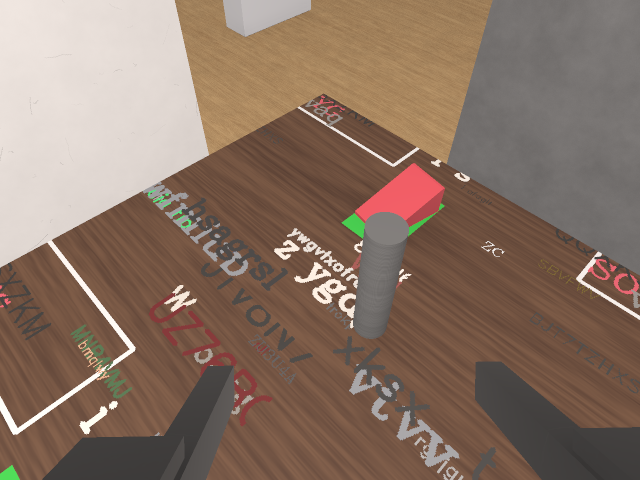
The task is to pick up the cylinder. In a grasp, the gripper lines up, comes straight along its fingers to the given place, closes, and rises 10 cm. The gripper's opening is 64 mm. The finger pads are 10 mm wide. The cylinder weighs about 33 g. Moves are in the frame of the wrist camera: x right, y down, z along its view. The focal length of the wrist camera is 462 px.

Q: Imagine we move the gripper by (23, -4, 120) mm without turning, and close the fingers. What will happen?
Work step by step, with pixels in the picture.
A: Open fingertips: (321, 304) and (442, 302)
Their height above the table: 58 mm
Way in: clear.
Between the pads: nothing. They close 10 mm to the side of it.
Answer: The fingers miss it, and close on air.

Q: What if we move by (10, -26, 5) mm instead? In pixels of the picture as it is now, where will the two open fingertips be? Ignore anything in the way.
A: (272, 281) and (501, 278)

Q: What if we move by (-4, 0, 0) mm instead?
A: (220, 382) and (458, 378)
